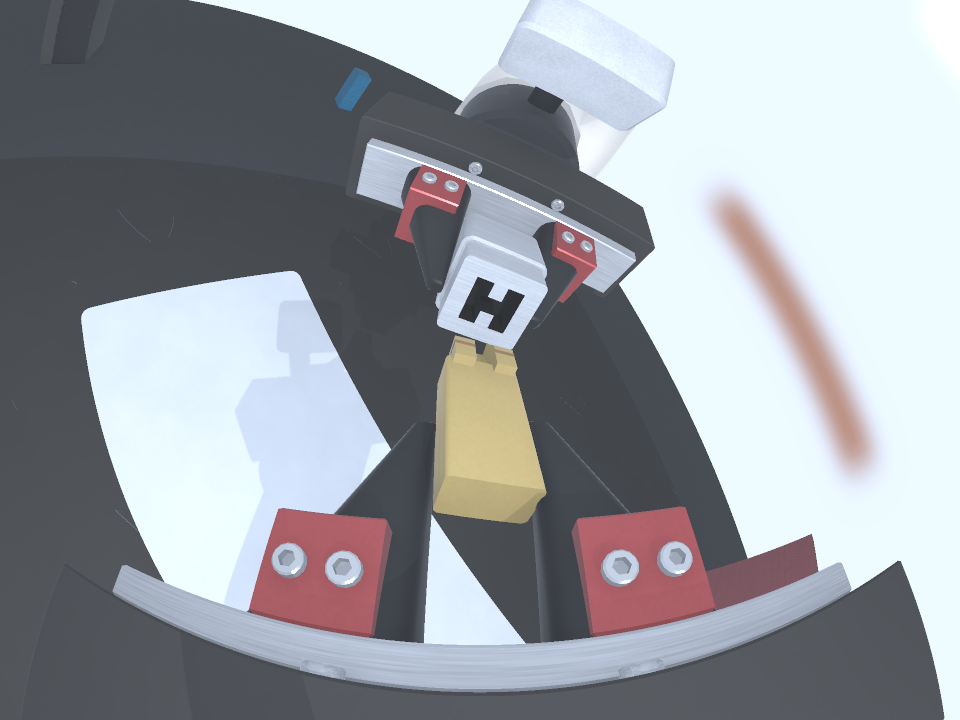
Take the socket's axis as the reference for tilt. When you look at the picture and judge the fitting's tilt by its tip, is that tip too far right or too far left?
The tip is too far left.
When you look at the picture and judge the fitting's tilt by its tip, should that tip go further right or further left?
The tip should go further right.
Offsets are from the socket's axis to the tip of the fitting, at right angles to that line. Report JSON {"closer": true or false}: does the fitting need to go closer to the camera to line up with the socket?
{"closer": true}
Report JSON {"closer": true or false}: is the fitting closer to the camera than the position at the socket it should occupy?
{"closer": false}
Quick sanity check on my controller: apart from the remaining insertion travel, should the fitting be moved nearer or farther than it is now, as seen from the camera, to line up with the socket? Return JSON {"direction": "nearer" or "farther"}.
{"direction": "nearer"}
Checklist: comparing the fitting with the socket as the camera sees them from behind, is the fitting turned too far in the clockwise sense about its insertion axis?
No
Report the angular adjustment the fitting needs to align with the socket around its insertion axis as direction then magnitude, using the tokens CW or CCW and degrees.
CW 5.3
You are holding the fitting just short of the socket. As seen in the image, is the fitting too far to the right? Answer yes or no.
No
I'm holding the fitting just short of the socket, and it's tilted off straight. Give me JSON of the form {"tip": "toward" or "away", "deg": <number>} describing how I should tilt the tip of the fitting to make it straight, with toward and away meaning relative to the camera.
{"tip": "toward", "deg": 8.6}
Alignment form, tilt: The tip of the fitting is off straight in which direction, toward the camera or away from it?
The tip is off straight by 8.6° away from the camera.
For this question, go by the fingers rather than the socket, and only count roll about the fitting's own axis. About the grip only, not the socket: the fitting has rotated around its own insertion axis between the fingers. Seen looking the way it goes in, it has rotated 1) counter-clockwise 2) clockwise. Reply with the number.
2
